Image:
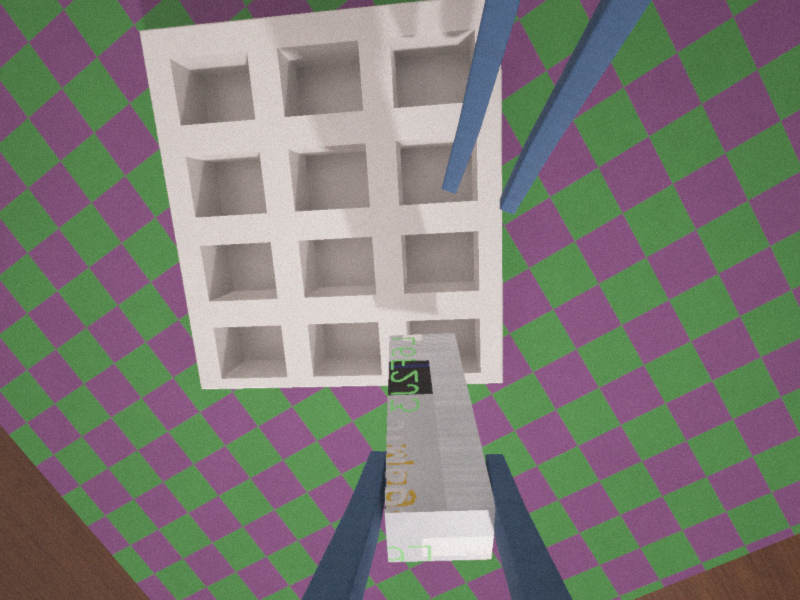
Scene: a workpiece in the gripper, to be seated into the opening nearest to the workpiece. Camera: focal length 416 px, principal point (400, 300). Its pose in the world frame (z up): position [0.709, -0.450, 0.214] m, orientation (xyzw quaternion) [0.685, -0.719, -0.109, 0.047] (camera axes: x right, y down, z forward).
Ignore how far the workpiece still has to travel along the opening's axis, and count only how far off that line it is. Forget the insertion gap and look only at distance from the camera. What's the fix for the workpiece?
Move it away from the camera.
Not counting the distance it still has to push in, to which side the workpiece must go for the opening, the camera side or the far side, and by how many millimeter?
To the far side, 2.5 mm.
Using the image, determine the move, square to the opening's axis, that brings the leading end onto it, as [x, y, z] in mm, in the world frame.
[-2.9, -9.4, 0.0]
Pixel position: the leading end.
(422, 354)
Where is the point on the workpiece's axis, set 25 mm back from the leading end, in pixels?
(425, 392)
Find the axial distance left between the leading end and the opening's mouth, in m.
0.0167
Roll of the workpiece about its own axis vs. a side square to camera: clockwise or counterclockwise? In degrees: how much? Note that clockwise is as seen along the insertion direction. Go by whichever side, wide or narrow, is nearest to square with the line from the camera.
4 degrees clockwise
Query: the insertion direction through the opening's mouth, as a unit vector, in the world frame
[0.00, 0.00, -1.00]
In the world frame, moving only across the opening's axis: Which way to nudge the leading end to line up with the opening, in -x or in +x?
-x
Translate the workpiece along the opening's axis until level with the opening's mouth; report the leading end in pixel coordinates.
(423, 341)
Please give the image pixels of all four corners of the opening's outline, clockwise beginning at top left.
(405, 320), (479, 318), (480, 373), (408, 374)
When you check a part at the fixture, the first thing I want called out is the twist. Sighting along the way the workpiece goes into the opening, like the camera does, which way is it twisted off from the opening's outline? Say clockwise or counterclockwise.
clockwise
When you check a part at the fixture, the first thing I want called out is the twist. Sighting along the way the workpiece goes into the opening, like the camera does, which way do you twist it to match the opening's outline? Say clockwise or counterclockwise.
counterclockwise
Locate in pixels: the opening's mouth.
(443, 347)
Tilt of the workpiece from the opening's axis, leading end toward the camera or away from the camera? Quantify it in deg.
14 degrees toward
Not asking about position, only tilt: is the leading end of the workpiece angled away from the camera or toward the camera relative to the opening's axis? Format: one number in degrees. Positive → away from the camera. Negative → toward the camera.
-14
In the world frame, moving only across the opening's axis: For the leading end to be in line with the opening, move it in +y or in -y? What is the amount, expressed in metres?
0.0094 m -y
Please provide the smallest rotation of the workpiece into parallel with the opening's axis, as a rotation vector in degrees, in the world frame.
[-4, 15, 0]
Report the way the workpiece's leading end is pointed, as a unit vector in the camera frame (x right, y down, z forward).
[-0.01, -0.46, 0.89]
